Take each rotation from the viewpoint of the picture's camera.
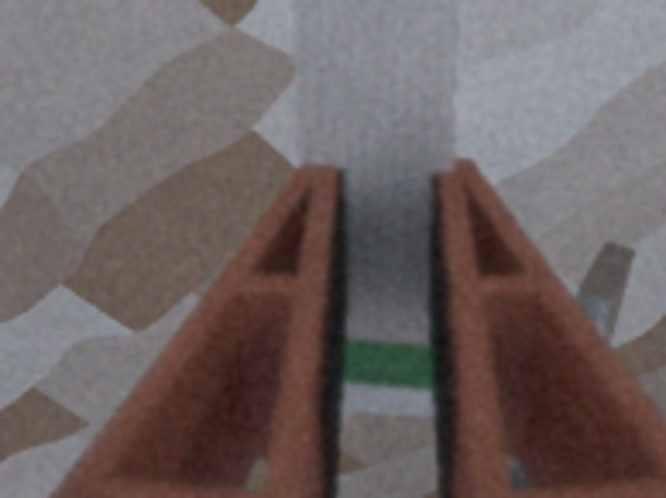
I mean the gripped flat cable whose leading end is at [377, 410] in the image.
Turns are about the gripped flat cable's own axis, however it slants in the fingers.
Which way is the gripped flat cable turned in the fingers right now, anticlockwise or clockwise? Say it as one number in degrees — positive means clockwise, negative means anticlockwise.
7
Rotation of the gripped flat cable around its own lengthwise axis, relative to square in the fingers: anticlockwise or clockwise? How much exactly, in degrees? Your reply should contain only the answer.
clockwise, 7°
